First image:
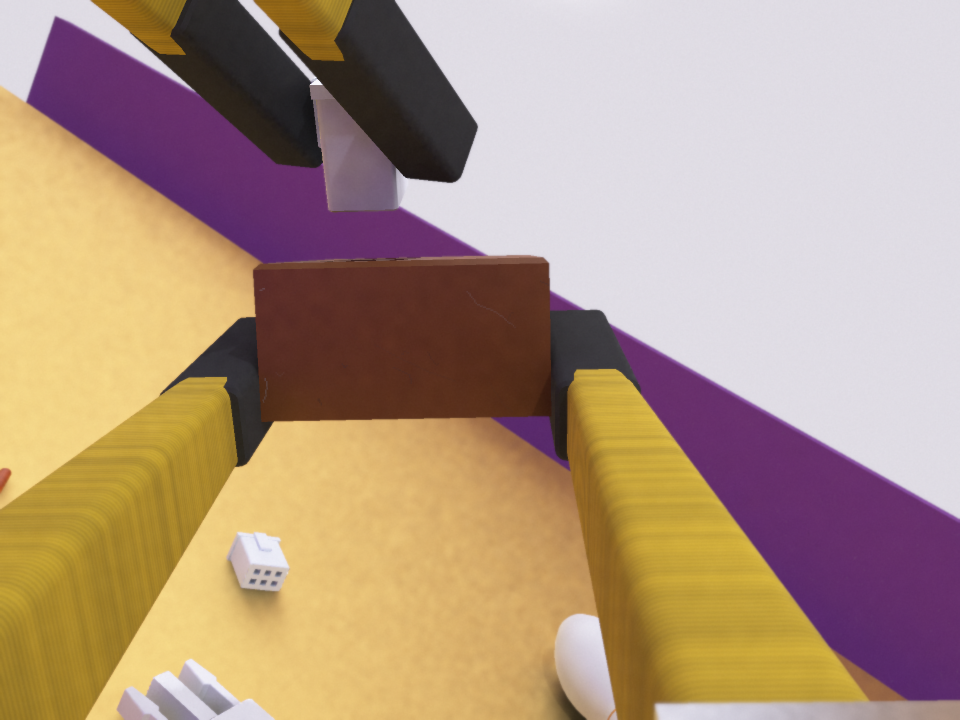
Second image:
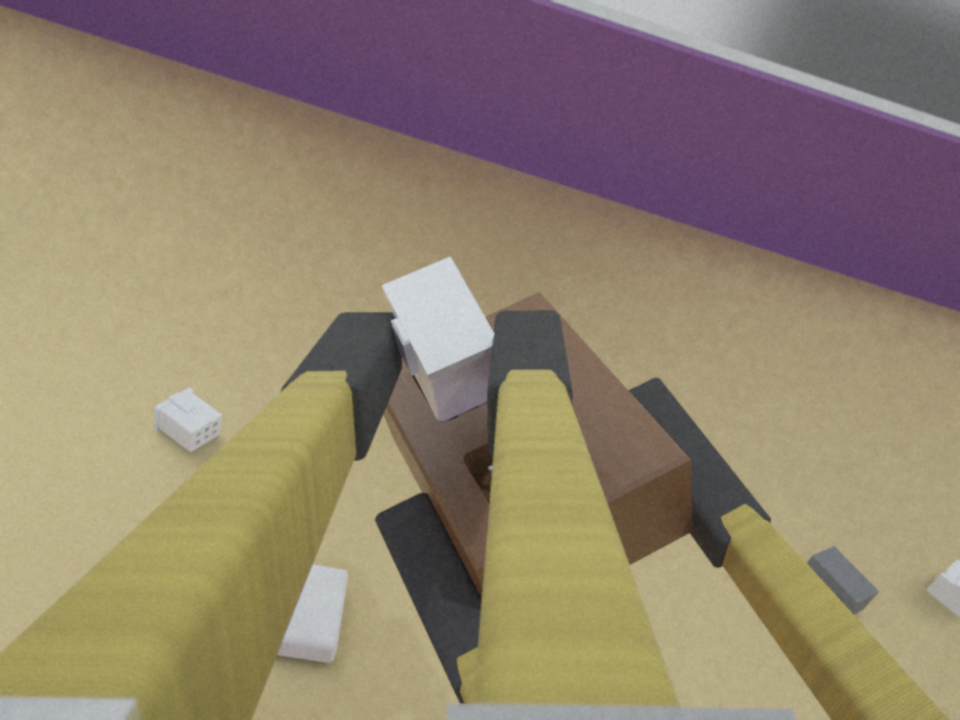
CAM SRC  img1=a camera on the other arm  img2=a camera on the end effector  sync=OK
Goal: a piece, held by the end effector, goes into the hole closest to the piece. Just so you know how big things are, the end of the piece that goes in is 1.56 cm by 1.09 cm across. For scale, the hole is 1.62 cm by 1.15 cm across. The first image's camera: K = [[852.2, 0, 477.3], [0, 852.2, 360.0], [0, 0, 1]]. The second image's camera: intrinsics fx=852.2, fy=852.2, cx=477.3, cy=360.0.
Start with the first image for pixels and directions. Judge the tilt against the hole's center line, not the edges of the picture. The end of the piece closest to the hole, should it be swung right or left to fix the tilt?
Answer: It should be swung left.
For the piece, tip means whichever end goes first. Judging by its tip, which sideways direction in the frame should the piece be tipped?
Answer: Left
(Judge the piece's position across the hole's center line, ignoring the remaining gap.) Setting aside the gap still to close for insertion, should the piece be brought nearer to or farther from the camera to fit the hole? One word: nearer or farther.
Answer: farther
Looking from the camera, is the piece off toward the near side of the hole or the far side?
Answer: Near side
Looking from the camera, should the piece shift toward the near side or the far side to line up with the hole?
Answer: Far side
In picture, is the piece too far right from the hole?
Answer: No
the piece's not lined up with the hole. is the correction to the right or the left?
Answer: to the right
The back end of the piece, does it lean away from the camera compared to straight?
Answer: No
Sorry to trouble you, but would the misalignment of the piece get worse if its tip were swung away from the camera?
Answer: Yes
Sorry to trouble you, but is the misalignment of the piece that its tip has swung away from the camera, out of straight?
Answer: Yes
